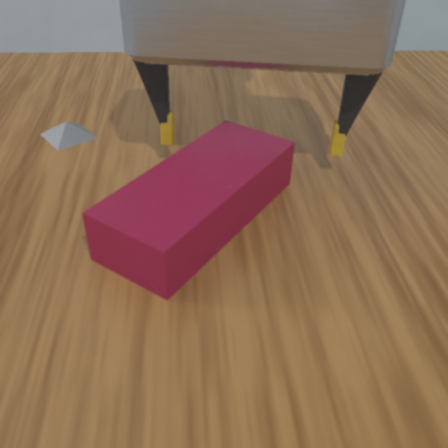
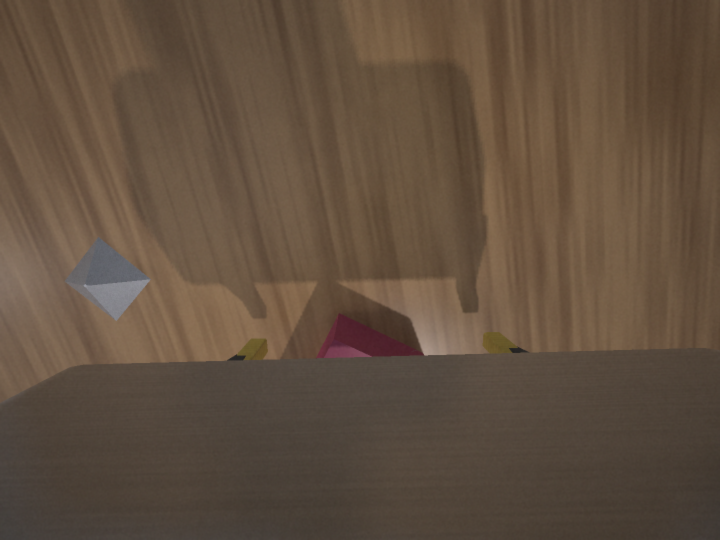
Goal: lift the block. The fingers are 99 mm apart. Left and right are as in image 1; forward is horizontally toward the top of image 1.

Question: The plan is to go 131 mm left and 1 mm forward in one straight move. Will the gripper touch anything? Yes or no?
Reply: Yes
